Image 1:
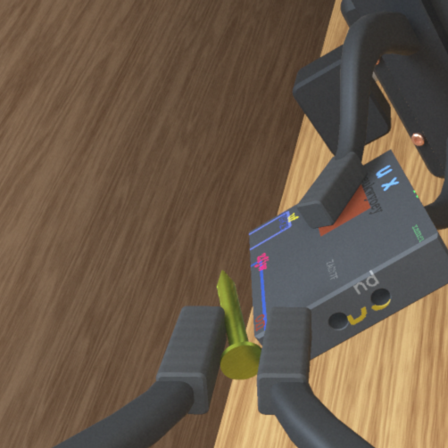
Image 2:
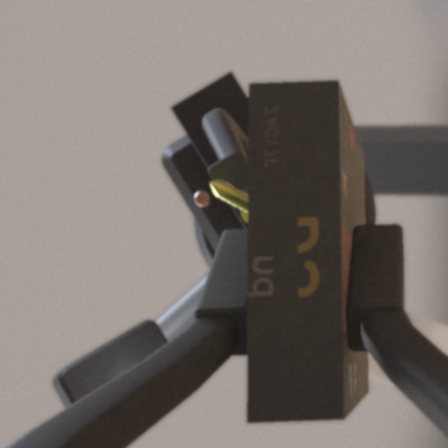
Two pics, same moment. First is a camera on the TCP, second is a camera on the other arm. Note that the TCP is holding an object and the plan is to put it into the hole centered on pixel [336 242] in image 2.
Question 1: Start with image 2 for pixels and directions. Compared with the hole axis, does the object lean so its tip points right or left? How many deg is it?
8° left
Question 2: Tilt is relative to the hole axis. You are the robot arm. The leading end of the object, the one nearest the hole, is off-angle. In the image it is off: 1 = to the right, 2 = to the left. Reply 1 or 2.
2
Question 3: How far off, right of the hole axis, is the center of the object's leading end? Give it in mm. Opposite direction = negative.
-27
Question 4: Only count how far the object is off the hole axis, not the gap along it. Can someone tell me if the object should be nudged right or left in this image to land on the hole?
It should be nudged right.
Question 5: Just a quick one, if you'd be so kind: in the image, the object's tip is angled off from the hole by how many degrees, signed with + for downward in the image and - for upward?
-3°
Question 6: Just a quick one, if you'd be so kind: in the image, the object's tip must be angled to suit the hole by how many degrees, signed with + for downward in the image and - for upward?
+3°
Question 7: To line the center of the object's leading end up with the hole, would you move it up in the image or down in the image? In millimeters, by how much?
13 mm down
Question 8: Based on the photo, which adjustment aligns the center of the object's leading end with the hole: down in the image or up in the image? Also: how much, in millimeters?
13 mm down
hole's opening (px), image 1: [338, 321]
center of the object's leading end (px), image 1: [222, 271]
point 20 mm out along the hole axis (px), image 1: [351, 374]
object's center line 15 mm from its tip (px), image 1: [232, 313]
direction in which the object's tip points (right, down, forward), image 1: [-0.27, -0.53, 0.80]
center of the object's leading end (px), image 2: [211, 182]
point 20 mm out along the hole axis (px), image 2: [344, 251]
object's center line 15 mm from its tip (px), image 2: [236, 197]
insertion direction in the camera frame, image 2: [0.00, -0.21, -0.98]
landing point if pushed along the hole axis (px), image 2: [209, 181]
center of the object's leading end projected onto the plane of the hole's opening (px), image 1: [222, 267]
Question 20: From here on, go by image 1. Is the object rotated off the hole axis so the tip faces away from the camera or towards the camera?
towards
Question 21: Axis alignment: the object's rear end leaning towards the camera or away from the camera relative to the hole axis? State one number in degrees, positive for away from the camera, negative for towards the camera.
6
